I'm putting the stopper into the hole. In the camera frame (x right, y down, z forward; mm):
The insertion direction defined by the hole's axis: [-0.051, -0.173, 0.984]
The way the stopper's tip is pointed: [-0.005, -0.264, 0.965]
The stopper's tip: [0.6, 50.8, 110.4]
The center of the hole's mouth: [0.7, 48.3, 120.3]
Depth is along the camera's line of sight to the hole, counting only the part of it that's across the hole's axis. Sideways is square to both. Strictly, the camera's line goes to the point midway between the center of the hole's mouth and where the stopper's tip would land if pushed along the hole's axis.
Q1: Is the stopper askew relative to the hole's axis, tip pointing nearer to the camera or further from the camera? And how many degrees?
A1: nearer, 5°
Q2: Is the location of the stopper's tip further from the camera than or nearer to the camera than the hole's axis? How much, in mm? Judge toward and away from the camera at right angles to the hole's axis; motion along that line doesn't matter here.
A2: further, 1 mm
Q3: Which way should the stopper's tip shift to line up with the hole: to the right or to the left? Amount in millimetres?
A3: right, 1 mm
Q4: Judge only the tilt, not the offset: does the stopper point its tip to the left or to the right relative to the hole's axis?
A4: right
